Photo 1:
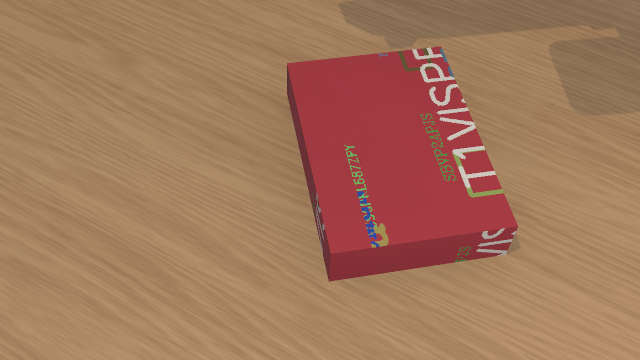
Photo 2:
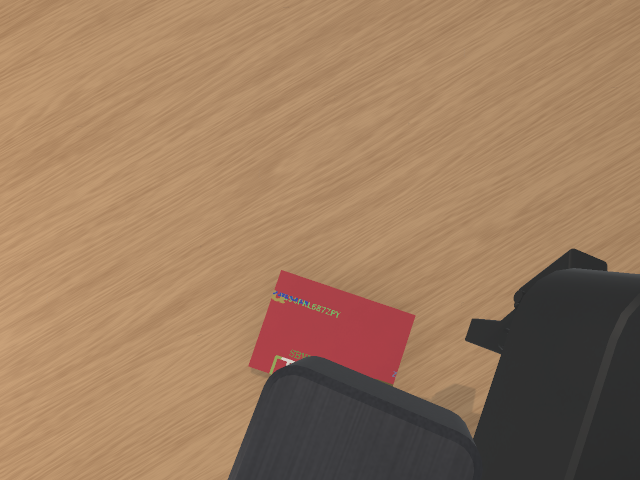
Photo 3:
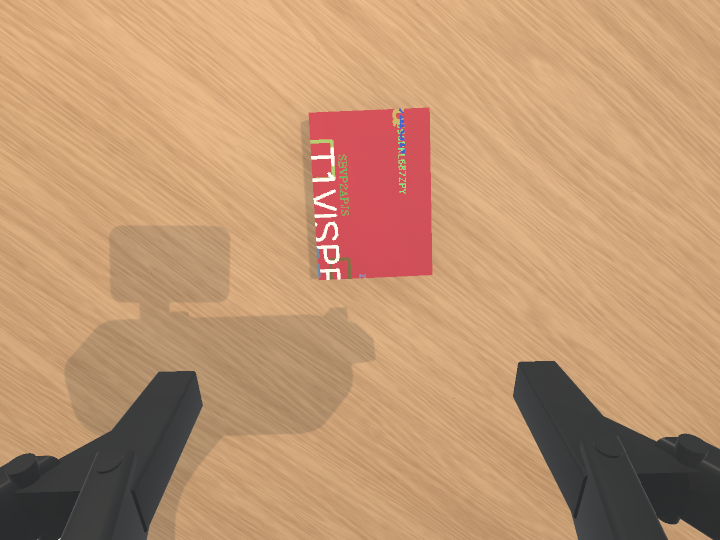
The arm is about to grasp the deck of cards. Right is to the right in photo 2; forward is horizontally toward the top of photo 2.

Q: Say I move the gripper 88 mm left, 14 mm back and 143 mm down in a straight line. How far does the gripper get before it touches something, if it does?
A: About 153 mm
